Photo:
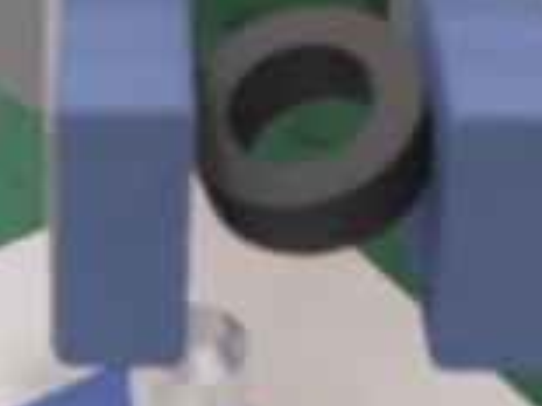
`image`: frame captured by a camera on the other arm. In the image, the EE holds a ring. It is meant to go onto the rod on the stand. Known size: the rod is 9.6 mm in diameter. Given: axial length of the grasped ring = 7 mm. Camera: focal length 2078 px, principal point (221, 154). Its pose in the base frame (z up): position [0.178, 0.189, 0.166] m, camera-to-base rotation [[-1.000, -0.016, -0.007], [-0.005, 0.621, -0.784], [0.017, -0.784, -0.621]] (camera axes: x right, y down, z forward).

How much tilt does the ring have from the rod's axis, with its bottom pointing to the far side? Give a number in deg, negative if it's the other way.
15
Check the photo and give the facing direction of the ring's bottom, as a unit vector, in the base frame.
[-0.27, -0.24, -0.93]
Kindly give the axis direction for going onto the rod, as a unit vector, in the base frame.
[0.00, 0.00, -1.00]
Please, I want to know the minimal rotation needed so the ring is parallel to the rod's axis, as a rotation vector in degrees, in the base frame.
[14, -16, 0]
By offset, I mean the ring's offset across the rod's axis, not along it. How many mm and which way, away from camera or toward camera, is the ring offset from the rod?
3.2 mm away from the camera.
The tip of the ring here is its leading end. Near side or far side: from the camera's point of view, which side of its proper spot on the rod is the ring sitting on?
Far side
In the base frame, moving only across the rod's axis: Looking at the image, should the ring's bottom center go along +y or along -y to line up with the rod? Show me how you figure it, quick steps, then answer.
Move right ≈ -9.7 mm, along [-1.00, 0.03, 0.00]
Move to the far side ≈ -3.2 mm, along [-0.03, -1.00, 0.00]
y: -9.7 × 0.03 + -3.2 × -1.0 = 2.9 mm
=> +y
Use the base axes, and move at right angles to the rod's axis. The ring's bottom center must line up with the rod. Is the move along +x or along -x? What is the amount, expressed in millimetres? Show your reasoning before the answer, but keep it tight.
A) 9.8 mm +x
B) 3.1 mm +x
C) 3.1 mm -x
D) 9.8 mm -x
Move right ≈ -9.7 mm, along [-1.00, 0.03, 0.00]
Move to the far side ≈ -3.2 mm, along [-0.03, -1.00, 0.00]
x: -9.7 × -1.0 + -3.2 × -0.03 = 9.8 mm
=> A
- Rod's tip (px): (190, 326)
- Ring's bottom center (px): (320, 157)
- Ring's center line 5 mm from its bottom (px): (306, 118)
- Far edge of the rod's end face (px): (192, 302)
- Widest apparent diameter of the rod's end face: 69 px
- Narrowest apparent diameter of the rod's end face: 47 px
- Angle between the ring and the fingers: 111°
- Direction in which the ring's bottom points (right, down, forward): [0.25, 0.59, 0.77]
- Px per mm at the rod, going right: 12.4
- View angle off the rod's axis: 47°
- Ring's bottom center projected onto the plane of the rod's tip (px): (311, 304)
